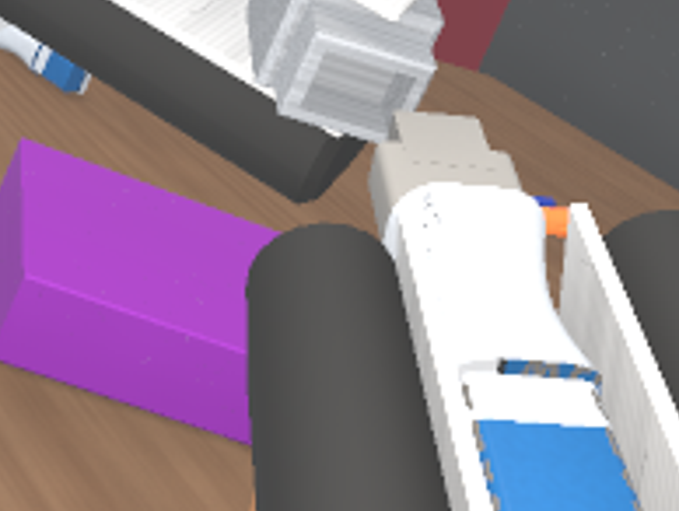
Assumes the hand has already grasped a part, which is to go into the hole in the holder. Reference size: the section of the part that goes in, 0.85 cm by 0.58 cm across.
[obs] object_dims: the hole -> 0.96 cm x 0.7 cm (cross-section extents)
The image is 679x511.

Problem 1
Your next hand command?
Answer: Twist the part 13° clockwise, as seen from its back end. Move the part 5.7 mm left and 5.6 mm to the near side. Then guide it straight in.

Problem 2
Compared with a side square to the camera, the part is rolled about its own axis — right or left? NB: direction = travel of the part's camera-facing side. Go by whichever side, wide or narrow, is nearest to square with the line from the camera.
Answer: right

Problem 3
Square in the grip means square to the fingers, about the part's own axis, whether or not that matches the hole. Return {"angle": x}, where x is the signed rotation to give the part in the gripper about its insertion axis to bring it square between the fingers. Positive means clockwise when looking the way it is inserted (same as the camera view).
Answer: {"angle": -9}
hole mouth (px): [357, 93]
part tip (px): [429, 137]
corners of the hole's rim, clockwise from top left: [325, 50], [416, 78], [388, 134], [298, 108]
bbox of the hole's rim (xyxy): [298, 50, 416, 134]
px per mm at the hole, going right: 10.2
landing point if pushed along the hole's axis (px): [425, 125]
